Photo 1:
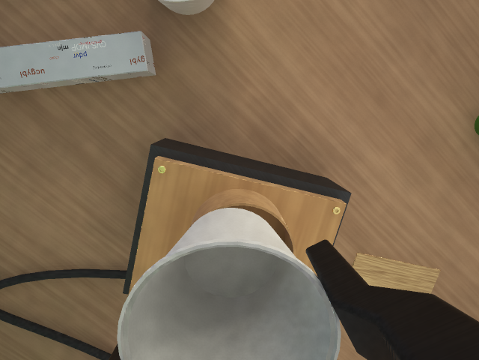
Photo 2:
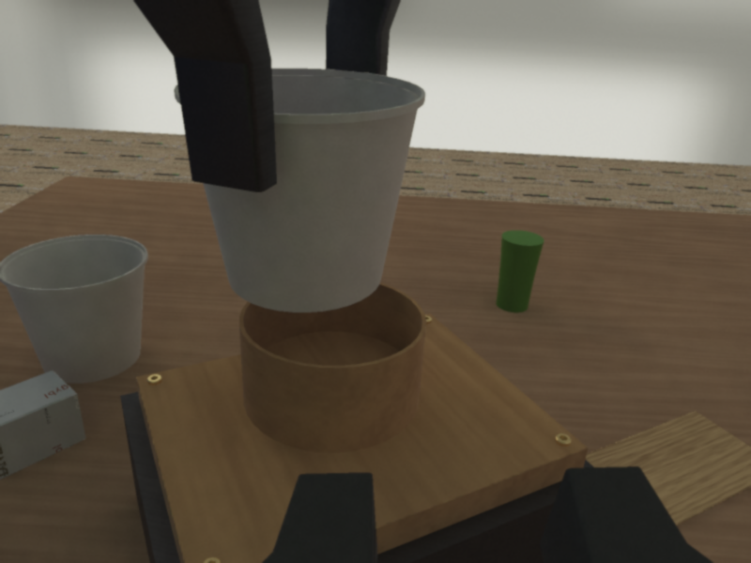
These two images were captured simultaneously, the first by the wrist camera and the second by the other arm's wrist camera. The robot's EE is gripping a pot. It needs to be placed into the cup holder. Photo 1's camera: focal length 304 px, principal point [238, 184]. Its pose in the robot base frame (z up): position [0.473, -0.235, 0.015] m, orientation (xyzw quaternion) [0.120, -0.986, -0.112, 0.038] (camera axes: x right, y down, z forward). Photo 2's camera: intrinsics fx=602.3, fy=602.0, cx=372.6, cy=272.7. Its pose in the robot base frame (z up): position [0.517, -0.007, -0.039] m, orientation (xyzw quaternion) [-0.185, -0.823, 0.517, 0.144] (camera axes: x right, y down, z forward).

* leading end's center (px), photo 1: [231, 254]
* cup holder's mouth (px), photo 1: [240, 256]
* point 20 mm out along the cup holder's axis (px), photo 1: [242, 276]
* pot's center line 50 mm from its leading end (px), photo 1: [229, 326]
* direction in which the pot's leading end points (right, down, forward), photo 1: [-0.01, -0.25, 0.97]
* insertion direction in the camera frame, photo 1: [-0.05, -0.23, 0.97]
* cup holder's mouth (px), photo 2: [333, 315]
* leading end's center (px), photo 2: [306, 273]
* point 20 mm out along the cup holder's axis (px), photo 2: [334, 259]
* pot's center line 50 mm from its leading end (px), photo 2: [303, 116]
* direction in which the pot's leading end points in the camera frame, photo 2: [-0.03, 0.89, 0.46]
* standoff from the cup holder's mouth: 13.4 mm
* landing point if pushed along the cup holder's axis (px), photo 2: [306, 310]
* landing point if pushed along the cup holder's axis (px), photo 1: [230, 243]

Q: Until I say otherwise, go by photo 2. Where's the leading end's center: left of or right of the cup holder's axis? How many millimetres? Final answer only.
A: left, 9.0 mm

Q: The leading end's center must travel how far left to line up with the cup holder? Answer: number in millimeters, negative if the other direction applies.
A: -9.0

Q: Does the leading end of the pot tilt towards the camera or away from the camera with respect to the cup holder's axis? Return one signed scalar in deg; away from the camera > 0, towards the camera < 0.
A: 2

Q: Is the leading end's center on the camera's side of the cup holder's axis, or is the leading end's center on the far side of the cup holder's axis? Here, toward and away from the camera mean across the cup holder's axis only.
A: far side

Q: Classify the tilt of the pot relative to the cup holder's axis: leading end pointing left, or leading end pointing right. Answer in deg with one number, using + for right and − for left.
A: 1
